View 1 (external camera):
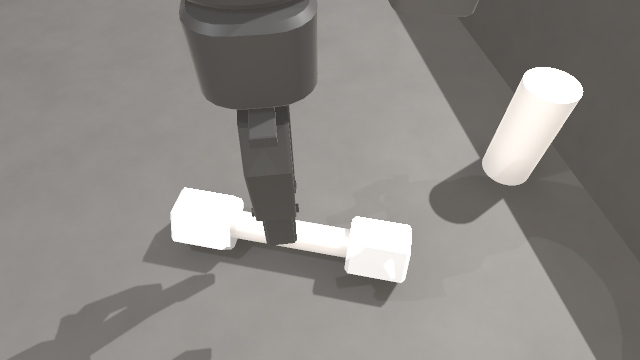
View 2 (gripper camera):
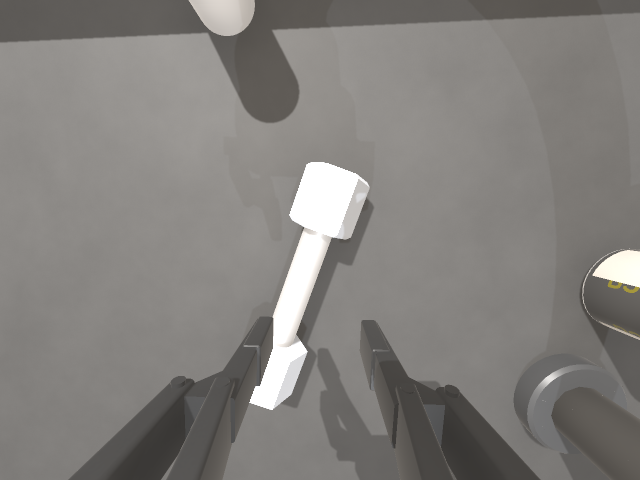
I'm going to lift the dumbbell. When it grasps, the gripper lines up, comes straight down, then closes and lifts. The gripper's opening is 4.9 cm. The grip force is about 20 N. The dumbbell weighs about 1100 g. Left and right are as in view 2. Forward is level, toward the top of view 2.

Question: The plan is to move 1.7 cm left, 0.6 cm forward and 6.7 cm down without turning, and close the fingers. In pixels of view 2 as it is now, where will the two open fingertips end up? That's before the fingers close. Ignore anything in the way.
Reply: [266, 286] and [327, 288]

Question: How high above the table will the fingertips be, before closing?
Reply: 2.9 cm

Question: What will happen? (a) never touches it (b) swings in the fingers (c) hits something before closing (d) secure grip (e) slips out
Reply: e

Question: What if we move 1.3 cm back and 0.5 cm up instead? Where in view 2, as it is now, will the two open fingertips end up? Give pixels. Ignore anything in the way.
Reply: [272, 360] and [361, 363]

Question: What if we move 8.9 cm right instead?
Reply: [430, 333] and [518, 336]

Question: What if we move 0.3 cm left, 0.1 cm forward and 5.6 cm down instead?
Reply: [282, 297] and [345, 299]

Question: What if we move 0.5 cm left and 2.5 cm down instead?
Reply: [272, 315] and [346, 317]
